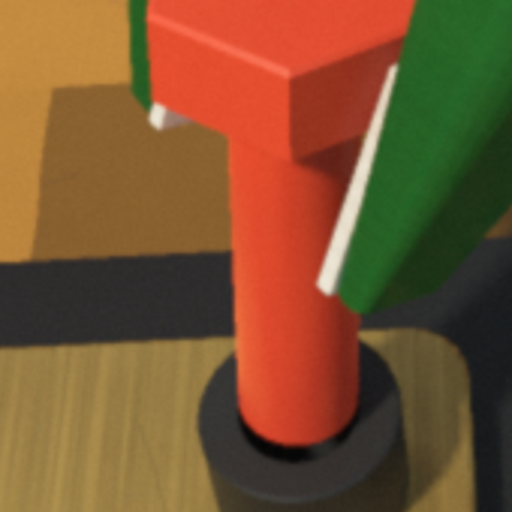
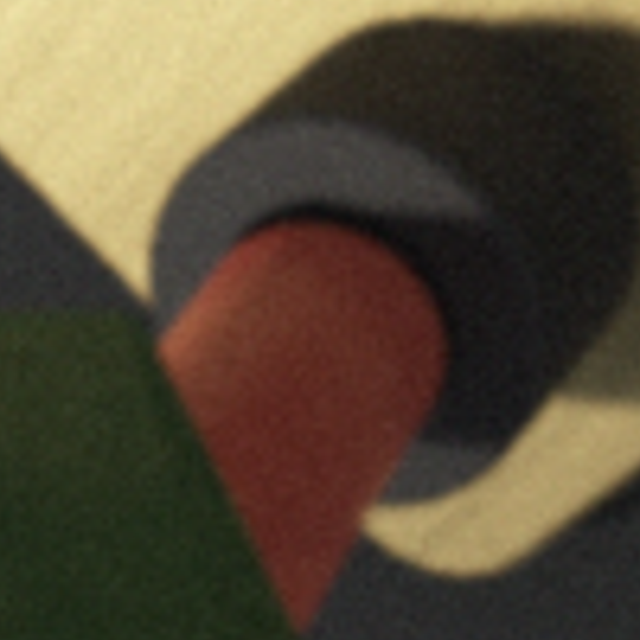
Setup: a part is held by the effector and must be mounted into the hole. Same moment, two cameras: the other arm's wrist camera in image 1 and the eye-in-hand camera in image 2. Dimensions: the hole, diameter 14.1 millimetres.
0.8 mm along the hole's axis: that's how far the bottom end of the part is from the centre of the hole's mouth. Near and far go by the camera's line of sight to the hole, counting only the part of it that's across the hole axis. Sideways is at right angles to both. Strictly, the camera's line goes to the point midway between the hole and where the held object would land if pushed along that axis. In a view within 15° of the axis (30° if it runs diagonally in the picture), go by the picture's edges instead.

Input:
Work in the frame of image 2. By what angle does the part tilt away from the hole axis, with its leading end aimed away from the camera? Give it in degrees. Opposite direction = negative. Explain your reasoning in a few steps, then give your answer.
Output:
Leading end at (330, 327)
10 mm back along its center line: (274, 414)
If it were straight, that would be at (251, 409)
The difference has a component of 11.9 px toward the camera
At about 15.48 px/mm, that's 11.9 / 15.48 = 0.8 mm
Its tail end leans asin(0.8 / 10) = 5° that way, so its leading end points away from the camera
Answer: 5

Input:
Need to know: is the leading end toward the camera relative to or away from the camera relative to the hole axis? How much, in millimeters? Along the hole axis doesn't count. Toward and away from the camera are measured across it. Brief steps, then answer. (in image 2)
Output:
Image 2: leading end at (330, 327), hole at (336, 321)
Image 1: leading end at (298, 405), hole at (299, 409)
Let g be the gap along the axis, d the offset away from image 2's camera, and s the offset to the right in image 2
s ≈ 0.0 mm
In image 2 it looks 0.4 mm out along the axis: 0.58 g + 0.81 d = 0.4
In image 1 it looks 0.4 mm out along the axis: 0.55 g - 0.83 d - 0.12 s = 0.4
Solving: g = 0.7 mm, d = 0.0 mm
Answer: 0.0 mm
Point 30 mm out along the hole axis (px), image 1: (269, 251)
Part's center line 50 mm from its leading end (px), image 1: (295, 89)
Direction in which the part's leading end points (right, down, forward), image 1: [-0.04, 0.75, 0.66]
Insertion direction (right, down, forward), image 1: [0.06, 0.70, 0.72]
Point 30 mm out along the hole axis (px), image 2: (71, 595)
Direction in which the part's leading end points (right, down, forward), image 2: [0.33, -0.53, 0.78]
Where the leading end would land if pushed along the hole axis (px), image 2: (336, 321)
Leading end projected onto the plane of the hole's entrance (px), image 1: (298, 408)

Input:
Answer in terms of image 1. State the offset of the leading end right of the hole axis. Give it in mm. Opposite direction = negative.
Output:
0.0
